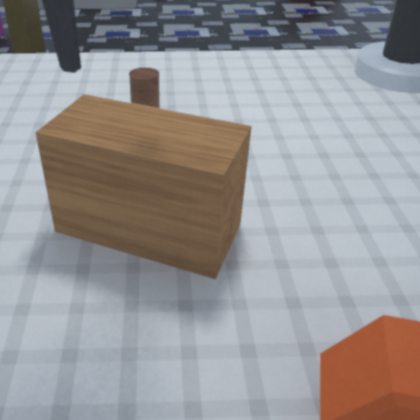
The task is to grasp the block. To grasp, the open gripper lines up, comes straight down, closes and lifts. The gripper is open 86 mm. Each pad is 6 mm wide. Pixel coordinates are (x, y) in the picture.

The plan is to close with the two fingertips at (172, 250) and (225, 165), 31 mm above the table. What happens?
It's held firmly, and lifts cleanly.
